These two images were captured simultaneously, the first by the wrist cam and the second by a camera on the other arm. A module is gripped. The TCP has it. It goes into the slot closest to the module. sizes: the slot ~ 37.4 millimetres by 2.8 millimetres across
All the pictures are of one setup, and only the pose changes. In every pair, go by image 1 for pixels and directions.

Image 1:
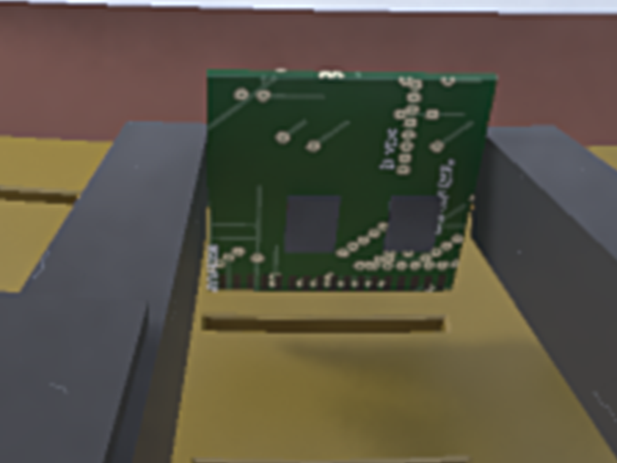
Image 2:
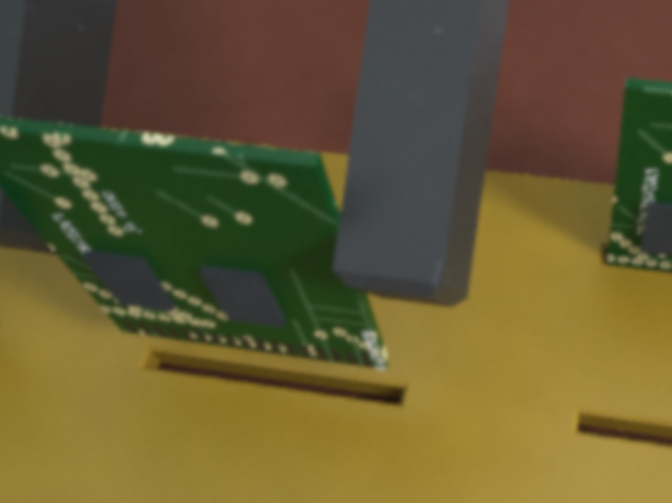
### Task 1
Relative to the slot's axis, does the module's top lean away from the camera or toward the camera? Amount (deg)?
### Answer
0.0°

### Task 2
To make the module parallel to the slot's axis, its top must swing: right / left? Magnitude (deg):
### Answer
0.0°

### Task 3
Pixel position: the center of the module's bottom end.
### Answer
(331, 289)

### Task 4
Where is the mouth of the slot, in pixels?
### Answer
(326, 324)

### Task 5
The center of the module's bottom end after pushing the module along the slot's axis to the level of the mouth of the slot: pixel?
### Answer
(326, 324)

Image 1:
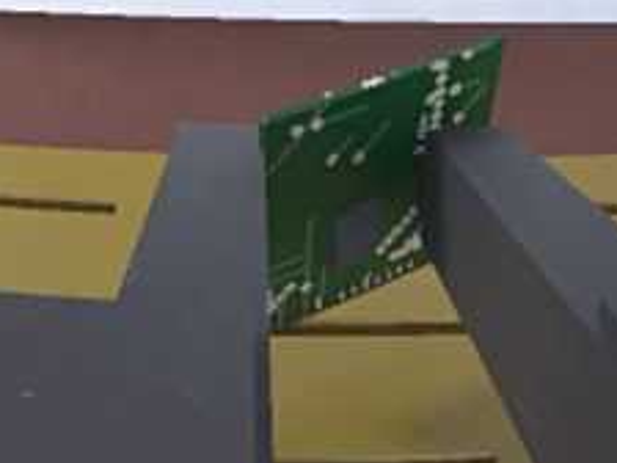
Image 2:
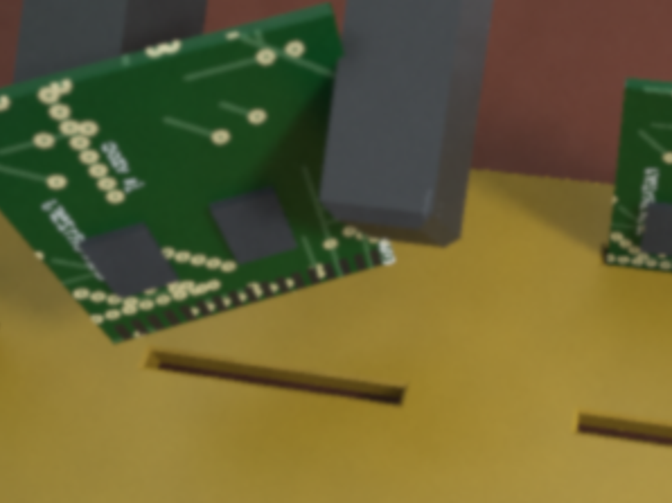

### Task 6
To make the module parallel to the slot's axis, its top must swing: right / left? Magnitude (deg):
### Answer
Right, 0.8°

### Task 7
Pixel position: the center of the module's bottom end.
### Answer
(366, 289)

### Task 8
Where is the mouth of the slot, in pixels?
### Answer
(360, 327)

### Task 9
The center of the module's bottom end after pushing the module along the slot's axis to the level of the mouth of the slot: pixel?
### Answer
(356, 346)

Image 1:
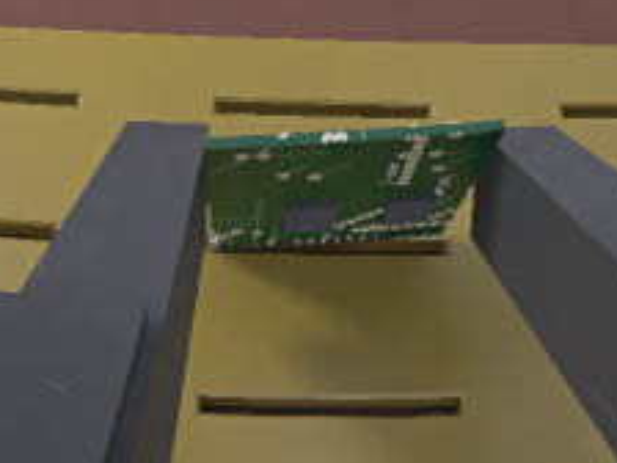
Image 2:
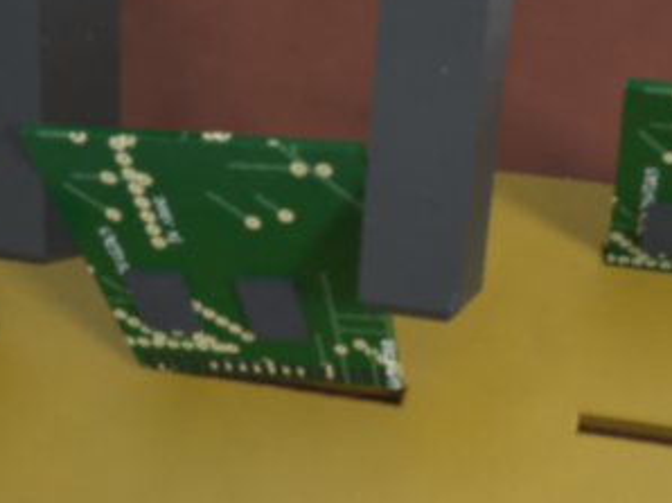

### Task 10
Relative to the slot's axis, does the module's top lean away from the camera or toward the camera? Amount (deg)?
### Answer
Toward, 10.9°

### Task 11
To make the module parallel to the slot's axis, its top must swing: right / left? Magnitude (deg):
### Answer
Left, 2.0°

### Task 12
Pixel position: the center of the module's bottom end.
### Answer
(326, 239)

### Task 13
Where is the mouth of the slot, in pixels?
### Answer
(328, 245)

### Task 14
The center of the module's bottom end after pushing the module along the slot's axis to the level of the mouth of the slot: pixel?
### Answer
(326, 243)

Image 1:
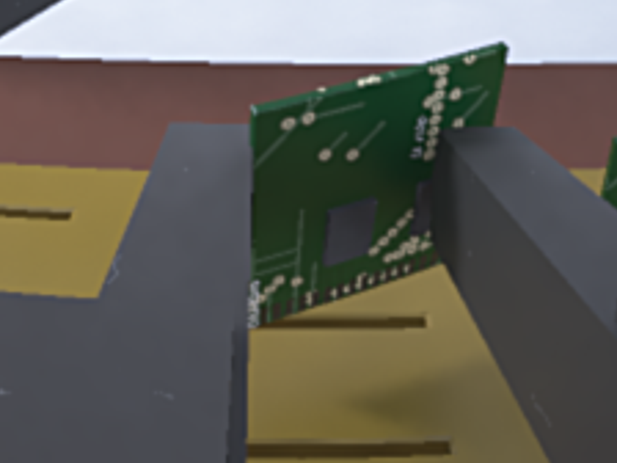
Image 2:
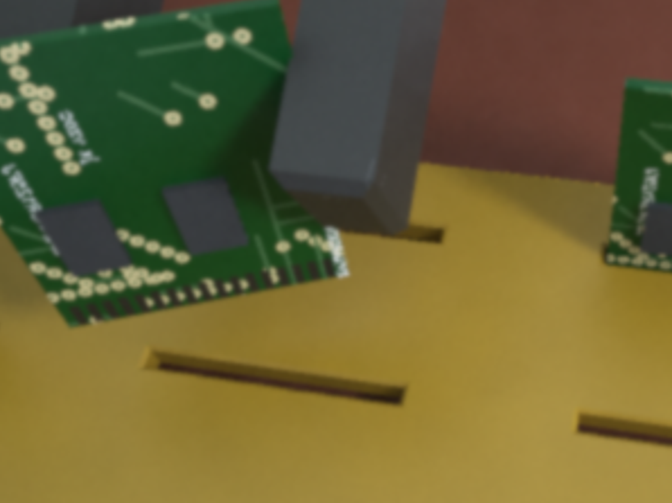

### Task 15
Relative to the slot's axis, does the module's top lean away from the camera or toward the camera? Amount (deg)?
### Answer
Toward, 7.8°

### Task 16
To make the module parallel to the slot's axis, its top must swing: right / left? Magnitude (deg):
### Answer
Left, 1.4°

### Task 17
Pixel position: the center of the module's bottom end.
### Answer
(359, 289)

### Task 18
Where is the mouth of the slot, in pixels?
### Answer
(310, 321)

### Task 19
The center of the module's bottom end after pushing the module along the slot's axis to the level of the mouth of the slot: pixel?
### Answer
(354, 342)
